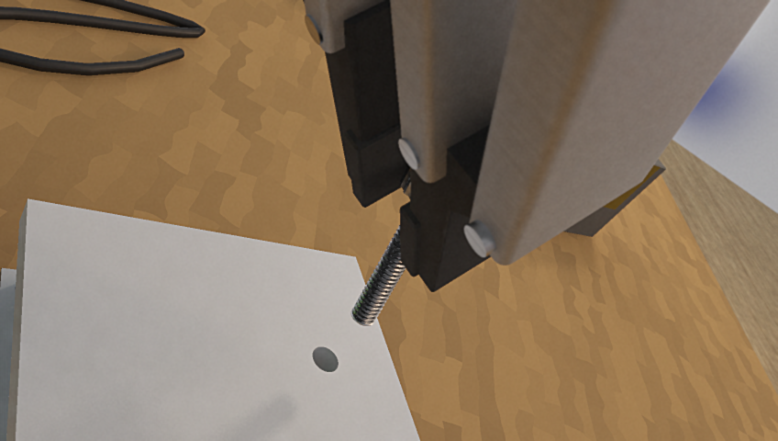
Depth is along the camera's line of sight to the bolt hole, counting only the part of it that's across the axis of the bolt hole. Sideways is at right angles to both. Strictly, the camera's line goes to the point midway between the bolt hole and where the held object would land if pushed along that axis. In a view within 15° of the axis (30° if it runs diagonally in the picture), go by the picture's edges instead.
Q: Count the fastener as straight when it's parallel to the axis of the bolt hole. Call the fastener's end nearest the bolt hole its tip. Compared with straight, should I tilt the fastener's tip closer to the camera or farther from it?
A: Farther from the camera.
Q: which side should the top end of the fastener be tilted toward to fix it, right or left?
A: right
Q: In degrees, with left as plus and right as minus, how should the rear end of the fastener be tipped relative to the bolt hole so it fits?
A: -10°
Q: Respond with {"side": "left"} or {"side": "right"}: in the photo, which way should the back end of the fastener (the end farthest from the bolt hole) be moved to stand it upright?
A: {"side": "right"}
